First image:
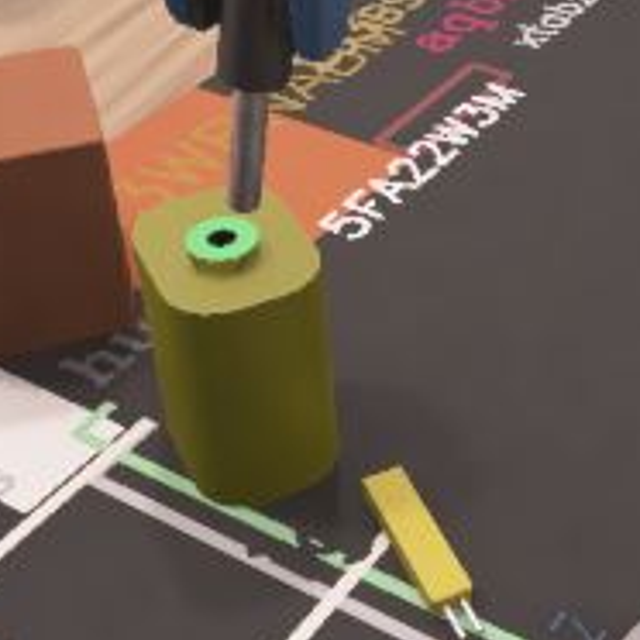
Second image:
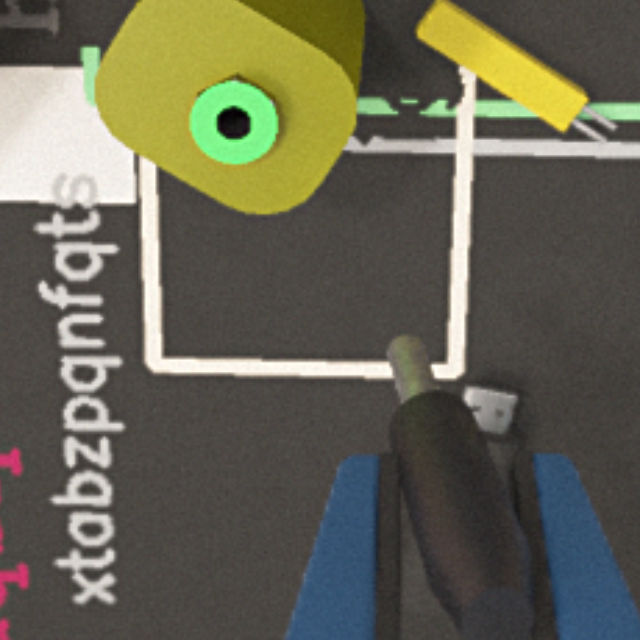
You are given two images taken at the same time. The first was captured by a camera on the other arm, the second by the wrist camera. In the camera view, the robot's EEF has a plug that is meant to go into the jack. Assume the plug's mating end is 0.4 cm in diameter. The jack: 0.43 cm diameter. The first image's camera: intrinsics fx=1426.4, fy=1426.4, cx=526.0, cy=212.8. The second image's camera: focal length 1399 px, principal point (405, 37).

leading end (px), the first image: (242, 207)
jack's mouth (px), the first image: (221, 238)
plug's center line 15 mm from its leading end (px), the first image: (251, 97)
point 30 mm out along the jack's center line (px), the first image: (194, 50)
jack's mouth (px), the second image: (233, 123)
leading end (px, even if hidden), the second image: (405, 350)
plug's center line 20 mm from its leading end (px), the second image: (436, 442)
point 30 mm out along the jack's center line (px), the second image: (197, 233)
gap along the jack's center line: 22.5 mm
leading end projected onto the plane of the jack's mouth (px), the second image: (405, 255)
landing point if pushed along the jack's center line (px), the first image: (262, 351)

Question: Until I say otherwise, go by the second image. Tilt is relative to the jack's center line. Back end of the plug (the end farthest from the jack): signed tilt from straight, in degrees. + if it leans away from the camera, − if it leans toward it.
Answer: -7°

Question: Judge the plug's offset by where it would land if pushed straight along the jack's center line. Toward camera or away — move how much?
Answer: 13.8 mm toward the camera.

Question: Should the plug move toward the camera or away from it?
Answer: toward

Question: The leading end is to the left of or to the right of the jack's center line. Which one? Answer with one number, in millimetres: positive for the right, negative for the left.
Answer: 22.2

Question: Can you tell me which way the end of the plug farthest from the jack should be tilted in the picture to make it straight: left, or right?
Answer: Left
